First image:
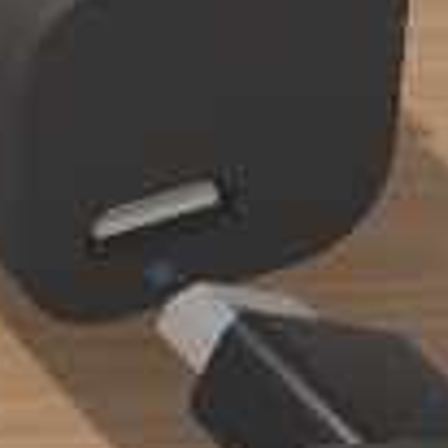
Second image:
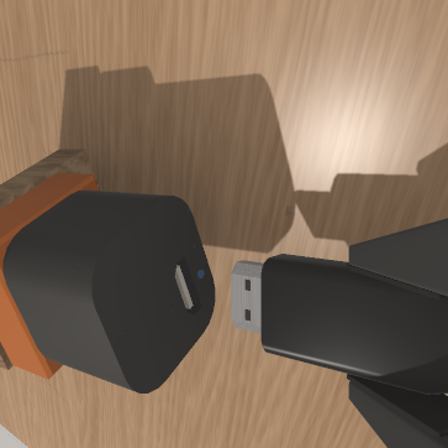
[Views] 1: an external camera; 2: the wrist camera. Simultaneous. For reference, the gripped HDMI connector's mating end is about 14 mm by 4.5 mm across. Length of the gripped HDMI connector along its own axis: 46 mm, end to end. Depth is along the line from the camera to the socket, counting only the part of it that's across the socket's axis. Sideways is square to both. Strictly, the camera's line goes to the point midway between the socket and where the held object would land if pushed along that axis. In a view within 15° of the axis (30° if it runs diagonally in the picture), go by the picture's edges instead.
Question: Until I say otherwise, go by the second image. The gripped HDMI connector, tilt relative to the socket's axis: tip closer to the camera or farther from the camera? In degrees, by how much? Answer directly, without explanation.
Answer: 0°

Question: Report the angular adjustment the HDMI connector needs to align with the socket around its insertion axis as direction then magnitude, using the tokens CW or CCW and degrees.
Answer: CCW 26

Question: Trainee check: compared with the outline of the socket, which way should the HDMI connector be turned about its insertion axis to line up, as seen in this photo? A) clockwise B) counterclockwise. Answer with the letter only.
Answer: B

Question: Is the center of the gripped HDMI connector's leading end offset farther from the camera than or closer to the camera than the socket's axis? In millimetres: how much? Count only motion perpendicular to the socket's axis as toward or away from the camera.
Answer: Farther, 1.3 mm

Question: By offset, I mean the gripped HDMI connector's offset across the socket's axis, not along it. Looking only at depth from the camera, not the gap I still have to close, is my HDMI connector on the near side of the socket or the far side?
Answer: It's on the far side.
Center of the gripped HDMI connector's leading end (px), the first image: [234, 312]
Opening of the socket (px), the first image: [162, 218]
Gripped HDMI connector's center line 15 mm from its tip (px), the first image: [338, 416]
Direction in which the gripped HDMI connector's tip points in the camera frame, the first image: [-0.43, -0.52, 0.74]
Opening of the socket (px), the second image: [187, 288]
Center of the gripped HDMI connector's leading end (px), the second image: [236, 294]
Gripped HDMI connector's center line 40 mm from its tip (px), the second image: [432, 332]
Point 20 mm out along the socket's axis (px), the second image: [263, 303]
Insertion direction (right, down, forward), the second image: [-0.80, 0.00, 0.60]
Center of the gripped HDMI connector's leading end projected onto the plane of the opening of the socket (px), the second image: [191, 285]
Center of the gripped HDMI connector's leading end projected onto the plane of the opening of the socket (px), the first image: [157, 234]
